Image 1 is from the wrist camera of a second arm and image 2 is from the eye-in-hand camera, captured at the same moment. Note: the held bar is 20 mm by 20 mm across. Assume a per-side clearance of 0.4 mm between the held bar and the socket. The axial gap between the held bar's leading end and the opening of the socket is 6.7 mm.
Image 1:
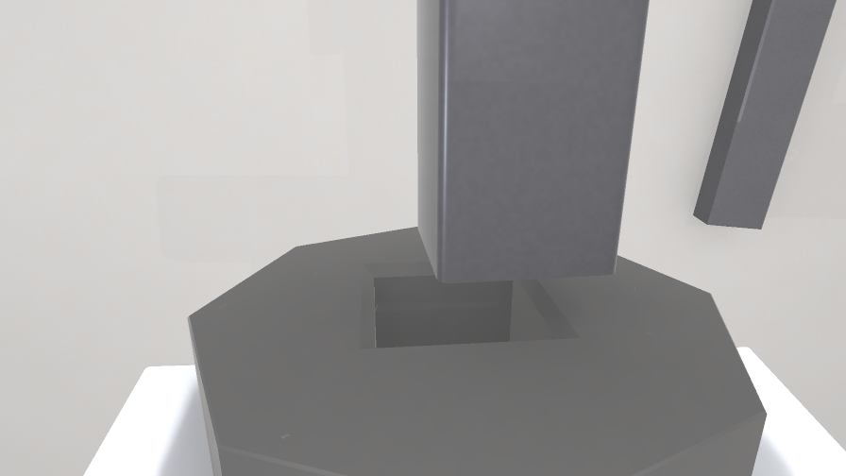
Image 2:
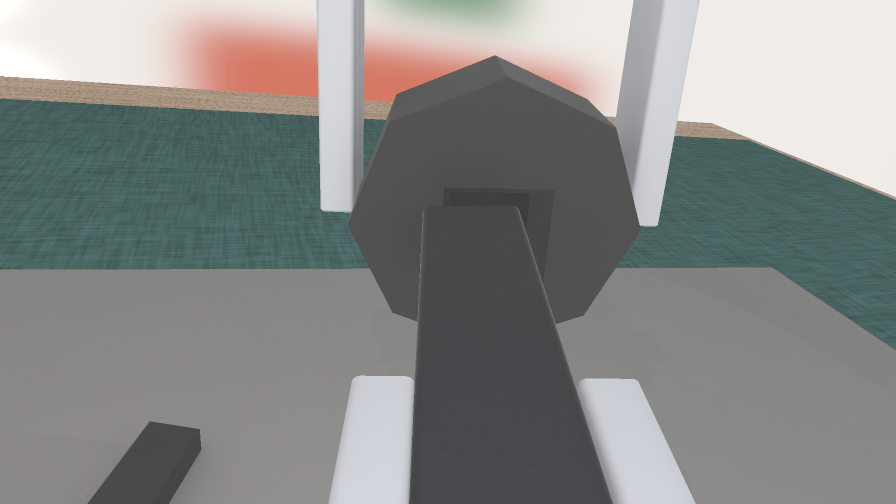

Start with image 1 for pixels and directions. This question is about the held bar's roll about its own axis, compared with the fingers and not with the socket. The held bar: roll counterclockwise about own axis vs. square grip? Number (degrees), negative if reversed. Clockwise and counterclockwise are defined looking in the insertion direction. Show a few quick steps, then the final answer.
Across its leading end, its midline runs from (426, 250) to (582, 243)
Square in the fingers, that would run from (425, 249) to (583, 244)
So it's rolled about 2° counterclockwise
=> +2

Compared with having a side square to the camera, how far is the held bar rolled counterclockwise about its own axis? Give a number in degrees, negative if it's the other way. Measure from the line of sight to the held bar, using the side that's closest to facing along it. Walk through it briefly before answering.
Across its leading end, its midline runs from (426, 250) to (582, 243)
Square to the camera, that would run from (426, 242) to (589, 251)
So it's rolled about 17° counterclockwise
=> +17

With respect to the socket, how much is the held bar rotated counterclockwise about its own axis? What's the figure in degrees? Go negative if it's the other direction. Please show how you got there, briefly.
Across its leading end, its midline runs from (426, 250) to (582, 243)
Matched to the socket, that would run from (425, 249) to (583, 244)
So it's rolled about 2° counterclockwise
=> +2
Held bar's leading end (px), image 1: (505, 247)
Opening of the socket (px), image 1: (455, 295)
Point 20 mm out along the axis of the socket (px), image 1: (458, 139)
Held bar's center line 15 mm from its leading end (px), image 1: (512, 124)
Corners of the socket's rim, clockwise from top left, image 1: (373, 267), (514, 262), (561, 331), (374, 340)
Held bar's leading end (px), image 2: (470, 248)
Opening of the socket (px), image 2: (495, 238)
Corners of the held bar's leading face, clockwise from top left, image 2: (422, 206), (519, 205), (514, 288), (424, 289)
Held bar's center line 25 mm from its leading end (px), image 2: (478, 315)
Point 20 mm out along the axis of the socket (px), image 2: (505, 284)
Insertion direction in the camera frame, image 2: [-0.02, -0.47, 0.88]
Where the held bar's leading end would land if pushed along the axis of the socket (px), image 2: (468, 235)
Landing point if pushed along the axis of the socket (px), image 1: (503, 295)
